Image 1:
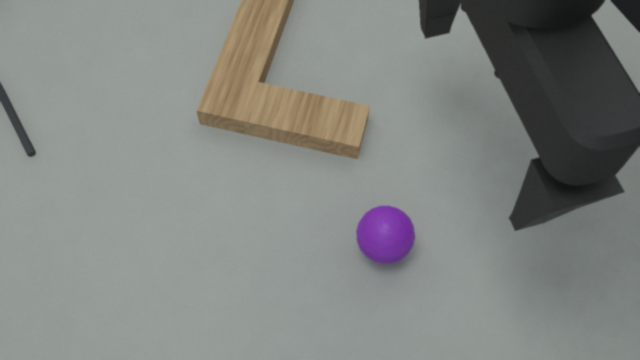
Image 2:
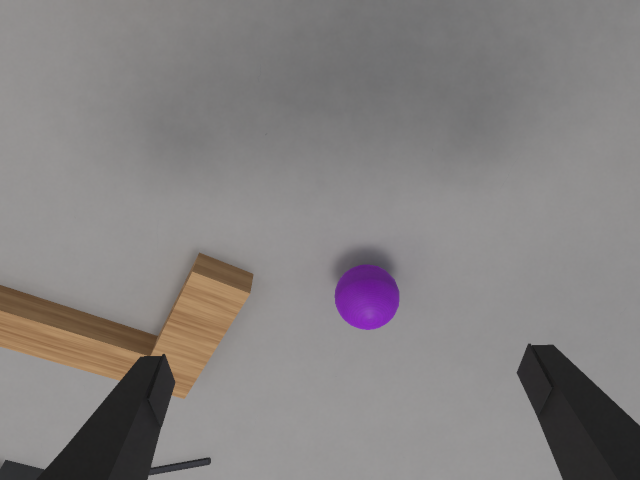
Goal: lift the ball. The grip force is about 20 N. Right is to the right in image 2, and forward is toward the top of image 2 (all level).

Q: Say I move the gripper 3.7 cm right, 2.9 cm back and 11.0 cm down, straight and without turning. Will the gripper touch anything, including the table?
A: Yes.

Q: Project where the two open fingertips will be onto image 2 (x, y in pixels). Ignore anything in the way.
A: (305, 233) and (493, 228)

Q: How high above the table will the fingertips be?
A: -2.1 cm
